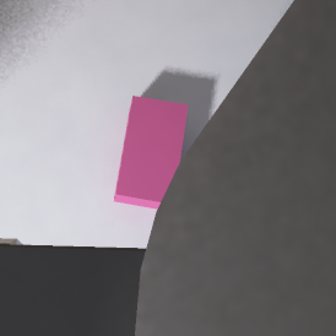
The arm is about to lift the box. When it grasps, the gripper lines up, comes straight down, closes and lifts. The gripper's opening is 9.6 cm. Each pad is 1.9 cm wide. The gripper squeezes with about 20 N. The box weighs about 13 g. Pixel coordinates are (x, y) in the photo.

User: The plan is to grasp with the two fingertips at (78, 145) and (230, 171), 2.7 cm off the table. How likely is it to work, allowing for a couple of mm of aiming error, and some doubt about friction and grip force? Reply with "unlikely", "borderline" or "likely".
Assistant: unlikely
